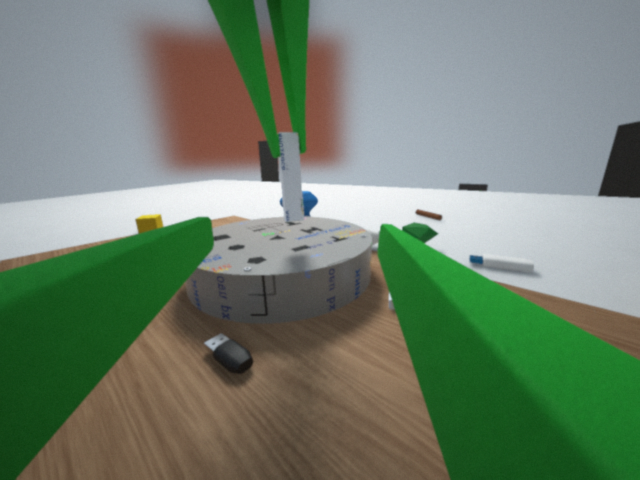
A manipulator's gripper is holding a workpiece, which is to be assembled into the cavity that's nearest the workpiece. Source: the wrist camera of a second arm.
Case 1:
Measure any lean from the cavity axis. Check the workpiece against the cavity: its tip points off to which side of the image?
Right
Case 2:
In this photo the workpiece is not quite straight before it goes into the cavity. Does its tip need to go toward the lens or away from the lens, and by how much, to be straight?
Away from the lens, 5°
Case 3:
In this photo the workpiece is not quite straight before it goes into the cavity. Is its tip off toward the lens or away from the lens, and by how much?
Toward the lens, 5°
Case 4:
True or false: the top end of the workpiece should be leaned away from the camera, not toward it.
False
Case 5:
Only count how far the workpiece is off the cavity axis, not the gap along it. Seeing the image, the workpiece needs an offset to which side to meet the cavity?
The right
